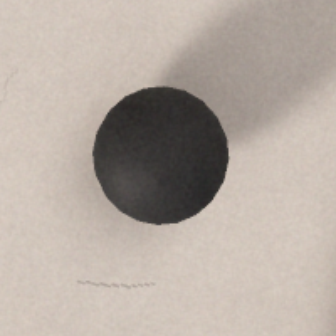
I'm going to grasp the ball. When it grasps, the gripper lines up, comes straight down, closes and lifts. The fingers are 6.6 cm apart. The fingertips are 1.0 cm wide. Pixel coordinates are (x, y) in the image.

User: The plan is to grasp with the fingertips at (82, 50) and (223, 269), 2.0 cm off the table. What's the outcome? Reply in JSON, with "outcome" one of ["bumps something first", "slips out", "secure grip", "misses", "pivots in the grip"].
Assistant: {"outcome": "secure grip"}
